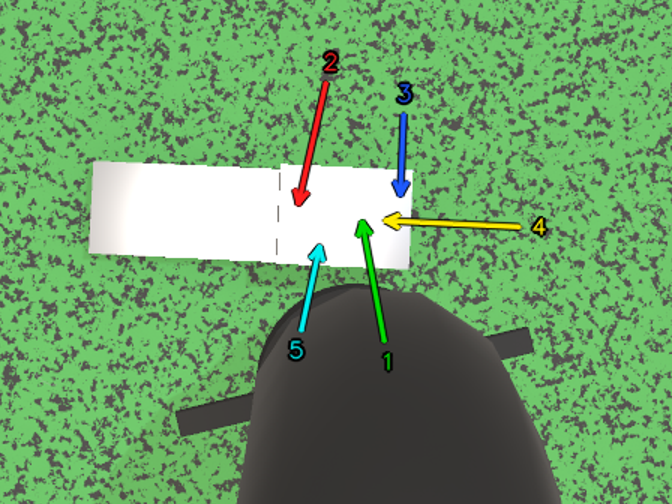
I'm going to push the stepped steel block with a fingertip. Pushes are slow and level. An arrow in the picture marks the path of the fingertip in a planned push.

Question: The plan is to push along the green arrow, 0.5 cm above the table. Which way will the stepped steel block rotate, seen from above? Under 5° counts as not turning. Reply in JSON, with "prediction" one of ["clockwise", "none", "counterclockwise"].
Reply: {"prediction": "counterclockwise"}

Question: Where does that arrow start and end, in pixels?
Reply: From (384, 340) to (362, 222)
